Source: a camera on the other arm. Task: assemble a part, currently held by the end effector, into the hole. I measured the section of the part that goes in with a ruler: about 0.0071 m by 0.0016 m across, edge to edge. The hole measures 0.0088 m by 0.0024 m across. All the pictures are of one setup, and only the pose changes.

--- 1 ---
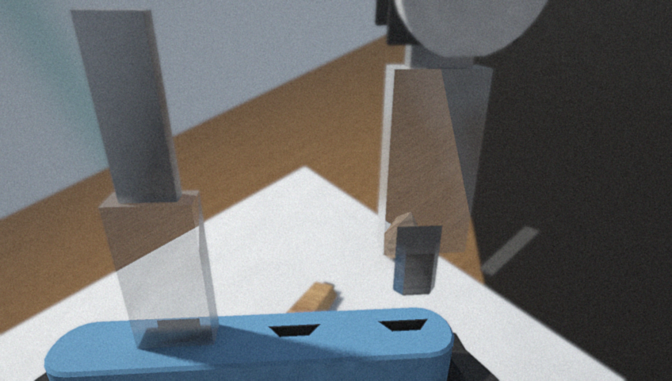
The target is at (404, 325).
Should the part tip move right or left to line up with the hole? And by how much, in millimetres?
1.1 mm left

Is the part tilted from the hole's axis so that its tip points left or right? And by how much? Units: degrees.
1° right

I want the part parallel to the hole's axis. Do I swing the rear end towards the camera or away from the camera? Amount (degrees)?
3° towards

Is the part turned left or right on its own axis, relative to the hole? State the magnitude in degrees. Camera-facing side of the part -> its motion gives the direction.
1° right

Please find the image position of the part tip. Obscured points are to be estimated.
(414, 292)

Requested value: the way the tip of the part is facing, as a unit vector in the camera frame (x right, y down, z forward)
[-0.01, 0.92, 0.39]

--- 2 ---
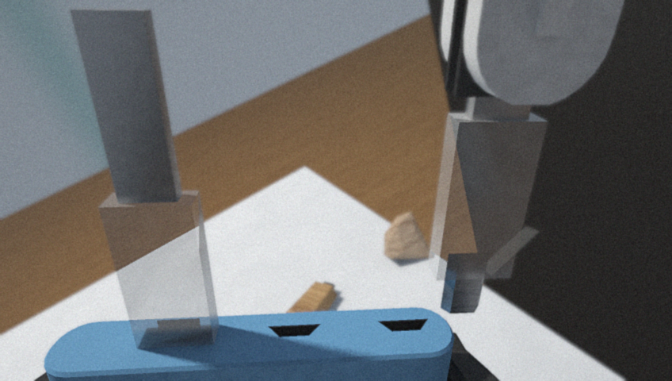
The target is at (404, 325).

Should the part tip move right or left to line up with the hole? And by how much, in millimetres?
9.2 mm left

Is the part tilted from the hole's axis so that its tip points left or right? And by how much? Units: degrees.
0°

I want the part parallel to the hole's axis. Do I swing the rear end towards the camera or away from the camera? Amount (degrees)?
0°

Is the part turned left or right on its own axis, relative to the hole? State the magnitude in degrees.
0°

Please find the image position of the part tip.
(460, 310)

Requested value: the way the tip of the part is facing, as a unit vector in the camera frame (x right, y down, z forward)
[-0.01, 0.90, 0.43]

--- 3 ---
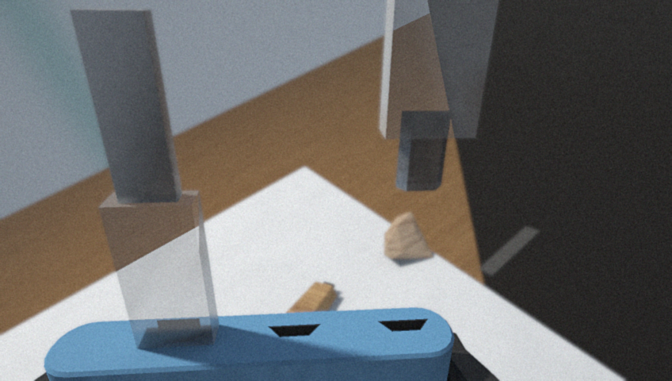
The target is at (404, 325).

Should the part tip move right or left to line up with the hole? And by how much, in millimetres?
0.0 mm

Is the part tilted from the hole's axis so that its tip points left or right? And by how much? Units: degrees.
0°

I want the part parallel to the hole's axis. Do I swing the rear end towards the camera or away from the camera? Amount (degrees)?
0°

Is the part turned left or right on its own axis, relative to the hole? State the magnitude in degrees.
0°

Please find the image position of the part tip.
(419, 189)

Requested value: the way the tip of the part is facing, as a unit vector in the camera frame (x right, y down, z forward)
[-0.01, 0.90, 0.43]
